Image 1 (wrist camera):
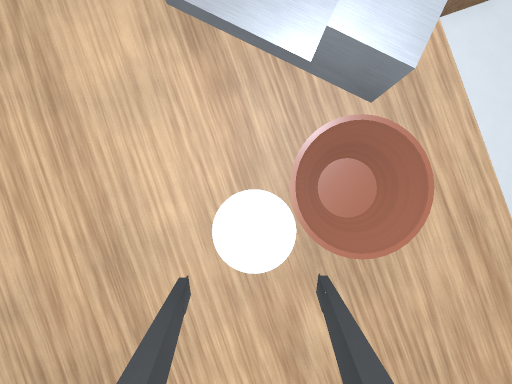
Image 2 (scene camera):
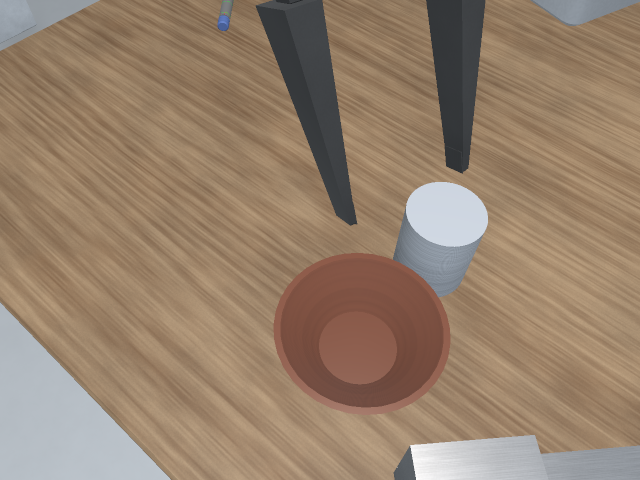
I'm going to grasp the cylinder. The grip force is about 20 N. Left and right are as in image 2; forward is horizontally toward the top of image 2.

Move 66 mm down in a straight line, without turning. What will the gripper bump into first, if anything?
The table
